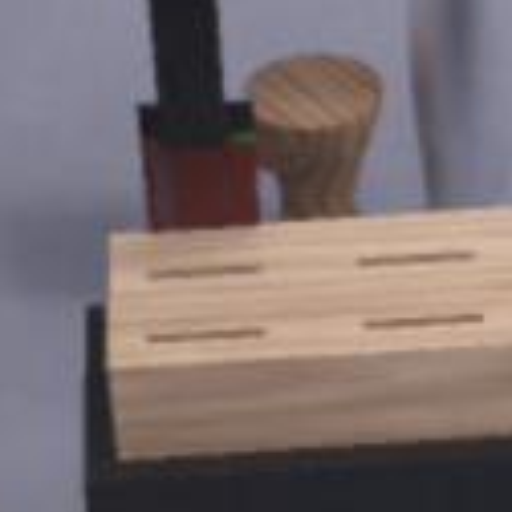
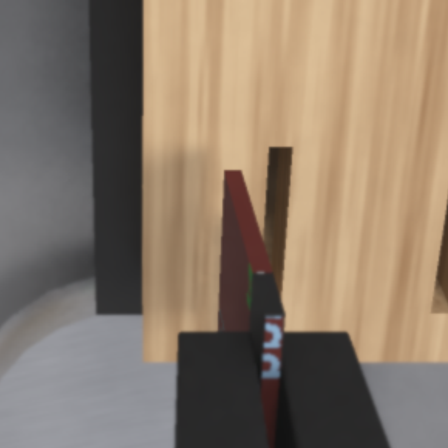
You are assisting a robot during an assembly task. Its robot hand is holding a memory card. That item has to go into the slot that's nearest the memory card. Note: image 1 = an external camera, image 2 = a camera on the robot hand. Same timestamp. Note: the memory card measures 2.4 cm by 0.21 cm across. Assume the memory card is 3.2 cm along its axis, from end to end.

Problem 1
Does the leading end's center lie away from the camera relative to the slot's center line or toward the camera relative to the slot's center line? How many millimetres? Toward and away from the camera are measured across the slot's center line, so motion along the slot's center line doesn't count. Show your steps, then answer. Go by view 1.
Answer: View 1: leading end at [204, 227], slot at [204, 272]
View 2: leading end at [228, 256], slot at [274, 233]
Let g be the gap along the axis, d the offset away from view 1's camera, and s the offset to the right in view 1
s ≈ 0.8 mm
In view 1 it looks 9.4 mm out along the axis: 0.83 g + 0.56 d = 9.4
In view 2 it looks -6.2 mm across the axis (right is positive): -0.98 d + 0.21 s = -6.2
Solving: g = 6.9 mm, d = 6.5 mm
=> Away, 6.5 mm
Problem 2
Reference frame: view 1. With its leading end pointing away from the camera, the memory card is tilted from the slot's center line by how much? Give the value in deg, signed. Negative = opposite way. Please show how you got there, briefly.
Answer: If it were straight, the memory card would be seen about 57° from end-on
It's seen about 54° from end-on
Its tail end leans 57 - 54 = 3° toward the camera, so its leading end points away from the camera
=> +3
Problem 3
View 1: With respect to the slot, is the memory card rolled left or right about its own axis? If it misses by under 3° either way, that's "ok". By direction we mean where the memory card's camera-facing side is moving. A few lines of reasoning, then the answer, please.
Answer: Across its leading end, its midline runs from [148, 231] to [260, 224]
Matched to the slot, that would run from [148, 231] to [260, 224]
So it's rolled about 0°
=> ok
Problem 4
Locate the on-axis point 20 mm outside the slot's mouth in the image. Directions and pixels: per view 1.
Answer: [198, 192]
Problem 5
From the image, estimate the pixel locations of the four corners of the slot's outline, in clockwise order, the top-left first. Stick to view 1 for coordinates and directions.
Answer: [146, 272], [262, 264], [262, 272], [146, 280]
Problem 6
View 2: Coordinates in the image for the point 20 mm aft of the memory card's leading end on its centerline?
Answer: [251, 347]
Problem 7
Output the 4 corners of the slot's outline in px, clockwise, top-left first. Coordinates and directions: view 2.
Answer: [268, 146], [292, 146], [280, 313], [258, 313]
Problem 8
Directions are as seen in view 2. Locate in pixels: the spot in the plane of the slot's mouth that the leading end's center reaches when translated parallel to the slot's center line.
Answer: [224, 229]
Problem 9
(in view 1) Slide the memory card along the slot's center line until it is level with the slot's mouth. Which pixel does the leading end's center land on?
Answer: [207, 255]
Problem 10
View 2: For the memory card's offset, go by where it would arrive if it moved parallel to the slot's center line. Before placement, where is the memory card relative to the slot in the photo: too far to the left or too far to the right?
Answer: It's too far to the left.
